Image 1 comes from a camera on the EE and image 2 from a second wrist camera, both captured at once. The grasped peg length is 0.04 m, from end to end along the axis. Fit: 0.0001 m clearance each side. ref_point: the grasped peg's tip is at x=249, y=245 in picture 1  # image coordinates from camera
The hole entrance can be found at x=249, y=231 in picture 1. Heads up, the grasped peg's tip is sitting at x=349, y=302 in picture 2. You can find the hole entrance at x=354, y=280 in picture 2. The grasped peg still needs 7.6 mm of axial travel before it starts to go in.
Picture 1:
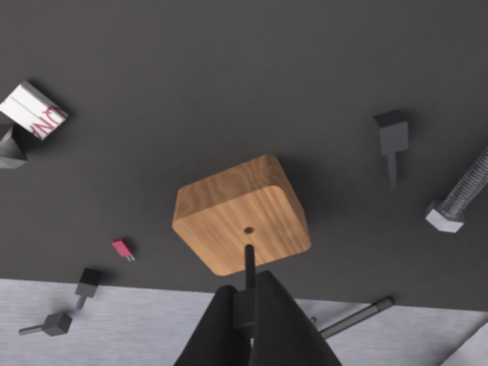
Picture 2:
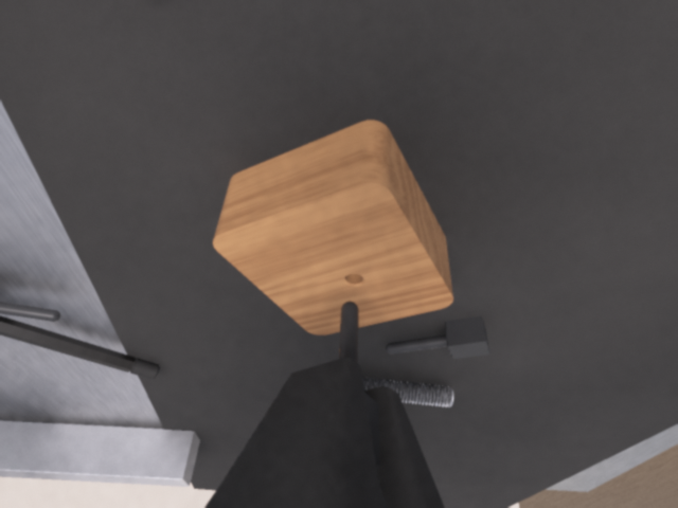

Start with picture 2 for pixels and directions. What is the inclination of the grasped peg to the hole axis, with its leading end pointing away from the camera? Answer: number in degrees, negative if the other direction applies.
0
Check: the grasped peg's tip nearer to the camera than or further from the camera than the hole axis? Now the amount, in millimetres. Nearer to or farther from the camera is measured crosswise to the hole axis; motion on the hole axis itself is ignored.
nearer, 0.5 mm
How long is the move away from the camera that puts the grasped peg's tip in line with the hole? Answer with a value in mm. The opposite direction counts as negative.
0.5
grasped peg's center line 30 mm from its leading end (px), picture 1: x=252, y=306
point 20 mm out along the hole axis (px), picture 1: x=251, y=266
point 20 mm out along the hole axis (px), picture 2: x=351, y=346
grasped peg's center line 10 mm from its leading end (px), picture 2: x=349, y=336
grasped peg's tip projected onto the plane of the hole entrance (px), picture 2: x=350, y=279
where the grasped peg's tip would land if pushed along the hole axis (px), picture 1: x=248, y=232
